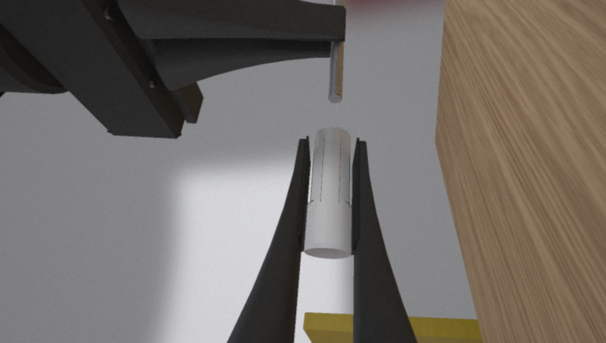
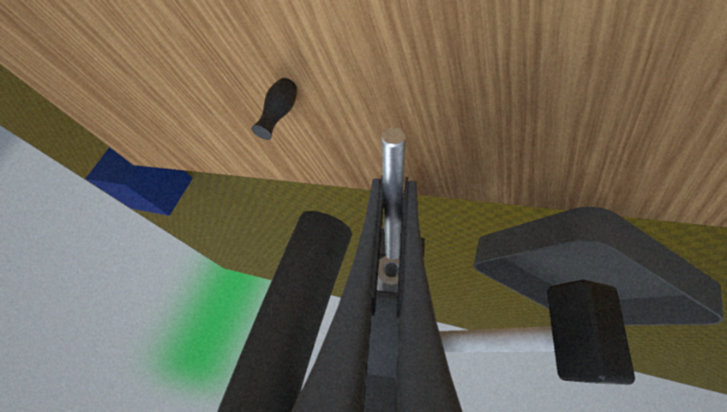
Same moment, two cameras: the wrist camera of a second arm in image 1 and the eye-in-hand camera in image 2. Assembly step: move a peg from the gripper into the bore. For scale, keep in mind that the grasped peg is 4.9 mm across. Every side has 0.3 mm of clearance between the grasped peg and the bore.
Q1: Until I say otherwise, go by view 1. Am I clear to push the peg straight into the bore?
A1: Yes. It's lined up and straight, so push it straight in.
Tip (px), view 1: (335, 99)
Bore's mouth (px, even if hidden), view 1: (332, 137)
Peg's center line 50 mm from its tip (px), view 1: (339, 7)
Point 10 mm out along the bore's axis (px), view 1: (333, 112)
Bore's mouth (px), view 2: (391, 269)
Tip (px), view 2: (392, 253)
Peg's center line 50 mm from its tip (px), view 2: (393, 169)
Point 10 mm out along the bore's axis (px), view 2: (392, 259)
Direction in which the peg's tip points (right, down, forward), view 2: [0.06, 0.49, 0.87]
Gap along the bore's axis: 16 mm
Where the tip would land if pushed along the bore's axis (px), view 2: (391, 268)
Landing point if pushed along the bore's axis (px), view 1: (333, 137)
